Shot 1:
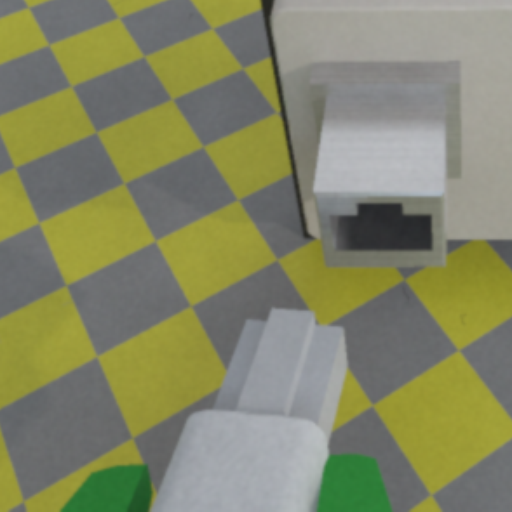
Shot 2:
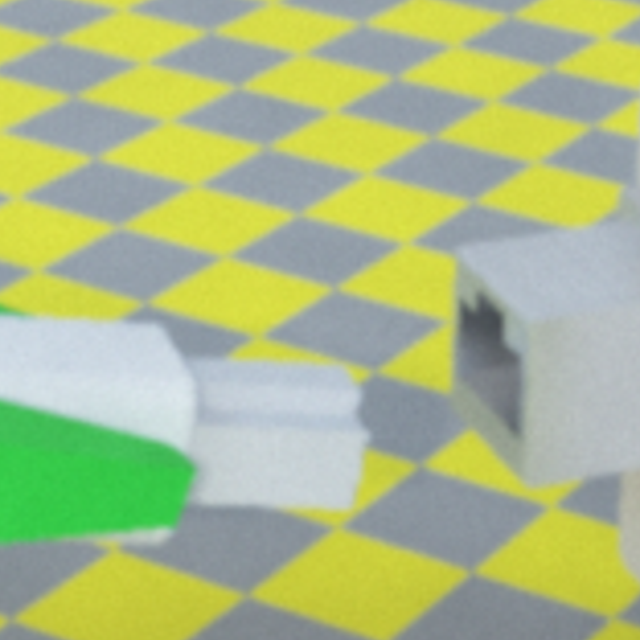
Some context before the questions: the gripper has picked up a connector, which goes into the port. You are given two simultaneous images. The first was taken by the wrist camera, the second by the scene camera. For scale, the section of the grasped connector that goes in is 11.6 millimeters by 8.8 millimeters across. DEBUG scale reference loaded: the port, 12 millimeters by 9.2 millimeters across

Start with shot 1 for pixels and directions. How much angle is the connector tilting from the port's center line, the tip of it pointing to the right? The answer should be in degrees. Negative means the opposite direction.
7

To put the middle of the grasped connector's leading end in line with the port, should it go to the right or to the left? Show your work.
Tip at [298, 341], port at [382, 233]
Gap along the axis ≈ 8.3 mm
Pushed straight in, it lands at [306, 281]
Its miss has a component of 70.2 px to the left
Scale that way ≈ 8.19 px/mm
Offset = 70.2 / 8.19 = 8.6 mm
=> right

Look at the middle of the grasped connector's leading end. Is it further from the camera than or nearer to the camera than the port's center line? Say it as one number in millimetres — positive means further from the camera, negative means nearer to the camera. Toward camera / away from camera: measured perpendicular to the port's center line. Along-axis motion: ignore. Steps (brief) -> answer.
Shot 1: tip at [298, 341], port at [382, 233]
Shot 2: tip at [341, 440], port at [488, 366]
Let g be the gap along the axis, d the offset away from shot 1's camera, and s the offset to the right in shot 1
s ≈ -8.6 mm
In shot 1 it looks 13.1 mm out along the axis: 0.8 g + 0.6 d + 0.03 s = 13.1
In shot 2 it looks 3.9 mm across the axis (down is positive): 0.8 d + 0.6 s = 3.9
Solving: g = 8.2 mm, d = 11.3 mm
=> 11.3

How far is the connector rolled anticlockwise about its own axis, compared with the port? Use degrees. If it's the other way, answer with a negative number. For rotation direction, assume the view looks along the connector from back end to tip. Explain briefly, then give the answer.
Across its tip, its midline runs from [251, 337] to [345, 344]
Matched to the port, that would run from [250, 336] to [345, 345]
So it's rolled about 1° anticlockwise
=> 1

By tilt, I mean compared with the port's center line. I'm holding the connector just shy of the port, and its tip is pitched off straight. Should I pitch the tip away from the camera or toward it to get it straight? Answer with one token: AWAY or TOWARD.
TOWARD

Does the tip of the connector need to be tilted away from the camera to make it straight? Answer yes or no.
no

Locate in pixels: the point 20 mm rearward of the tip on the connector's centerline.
[248, 498]

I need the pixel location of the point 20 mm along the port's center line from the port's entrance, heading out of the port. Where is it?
[371, 392]

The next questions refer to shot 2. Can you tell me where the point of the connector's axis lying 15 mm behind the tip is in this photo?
[165, 432]

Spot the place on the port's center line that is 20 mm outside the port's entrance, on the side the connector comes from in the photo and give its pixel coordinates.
[252, 407]

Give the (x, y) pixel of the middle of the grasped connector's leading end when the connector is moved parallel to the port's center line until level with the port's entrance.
[433, 423]

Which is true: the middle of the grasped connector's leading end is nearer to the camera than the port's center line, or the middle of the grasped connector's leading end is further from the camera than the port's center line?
further
